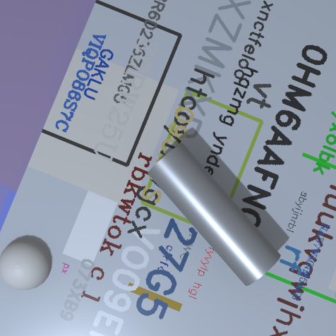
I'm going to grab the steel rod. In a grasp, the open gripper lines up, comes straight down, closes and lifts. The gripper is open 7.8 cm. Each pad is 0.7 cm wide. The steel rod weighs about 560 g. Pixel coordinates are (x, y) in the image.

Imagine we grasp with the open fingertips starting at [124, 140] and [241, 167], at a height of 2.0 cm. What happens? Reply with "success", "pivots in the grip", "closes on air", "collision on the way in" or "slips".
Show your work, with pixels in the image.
Way in: clear.
The fingers overlap it by 1.1 cm from their tips.
They meet a corner or a slope.
That's too steep for friction to hold.
Answer: slips
